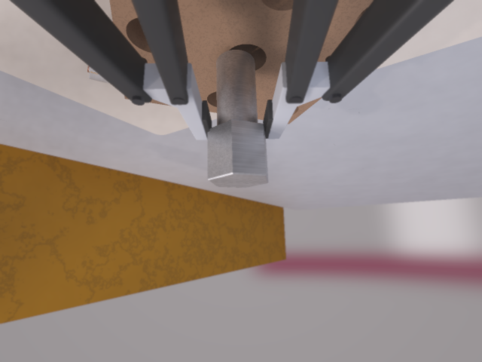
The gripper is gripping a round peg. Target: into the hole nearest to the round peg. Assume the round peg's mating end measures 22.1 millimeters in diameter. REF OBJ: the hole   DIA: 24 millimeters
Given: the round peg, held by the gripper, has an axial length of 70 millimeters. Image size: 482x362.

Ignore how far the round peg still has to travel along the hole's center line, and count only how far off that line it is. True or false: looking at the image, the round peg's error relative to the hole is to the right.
False
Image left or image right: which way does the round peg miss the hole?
Image left
